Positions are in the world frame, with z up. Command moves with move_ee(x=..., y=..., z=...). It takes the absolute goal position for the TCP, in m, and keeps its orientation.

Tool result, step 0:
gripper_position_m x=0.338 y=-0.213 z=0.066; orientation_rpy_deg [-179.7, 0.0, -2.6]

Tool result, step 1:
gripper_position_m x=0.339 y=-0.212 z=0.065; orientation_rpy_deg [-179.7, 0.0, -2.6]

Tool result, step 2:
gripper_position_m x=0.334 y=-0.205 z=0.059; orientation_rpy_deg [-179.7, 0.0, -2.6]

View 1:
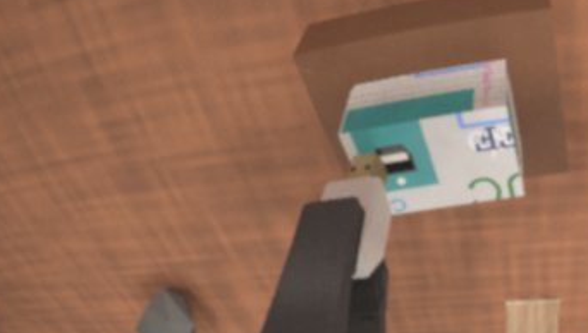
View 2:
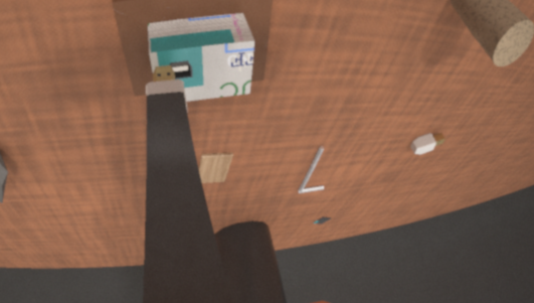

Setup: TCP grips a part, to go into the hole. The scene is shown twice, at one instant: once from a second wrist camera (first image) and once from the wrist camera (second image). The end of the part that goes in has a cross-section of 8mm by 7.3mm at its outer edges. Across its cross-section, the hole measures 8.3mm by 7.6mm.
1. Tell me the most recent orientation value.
[-179.7, 0.0, -2.6]

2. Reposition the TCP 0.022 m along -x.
move_ee(x=0.312, y=-0.205, z=0.059)

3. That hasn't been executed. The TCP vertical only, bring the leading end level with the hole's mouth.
move_ee(x=0.334, y=-0.205, z=0.058)
